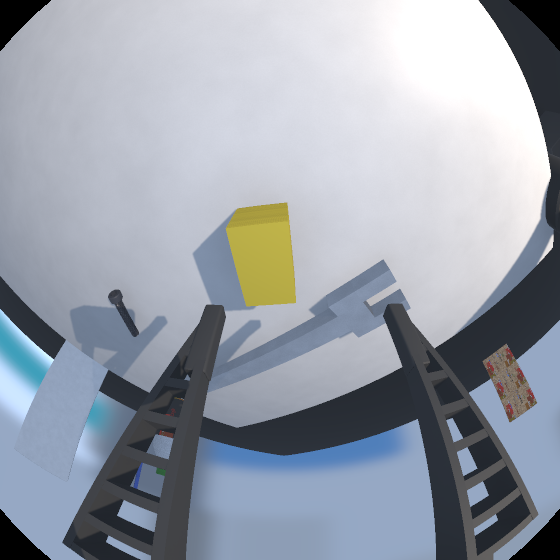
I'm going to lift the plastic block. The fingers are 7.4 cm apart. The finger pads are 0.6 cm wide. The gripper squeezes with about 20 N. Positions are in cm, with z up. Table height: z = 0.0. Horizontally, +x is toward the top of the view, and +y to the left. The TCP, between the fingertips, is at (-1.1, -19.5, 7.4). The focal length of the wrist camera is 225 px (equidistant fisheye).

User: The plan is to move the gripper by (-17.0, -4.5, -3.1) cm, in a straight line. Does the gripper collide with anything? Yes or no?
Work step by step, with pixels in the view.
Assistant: Path of the gripper's tip: (307, 311) to (331, 397)
Height above the table: 7.4 cm to 4.2 cm
Nothing is in the way.
Answer: No

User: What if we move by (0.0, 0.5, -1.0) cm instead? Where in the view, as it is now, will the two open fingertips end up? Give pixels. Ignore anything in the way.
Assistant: (218, 296) and (368, 296)

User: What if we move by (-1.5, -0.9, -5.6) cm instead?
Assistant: (257, 269) and (363, 269)
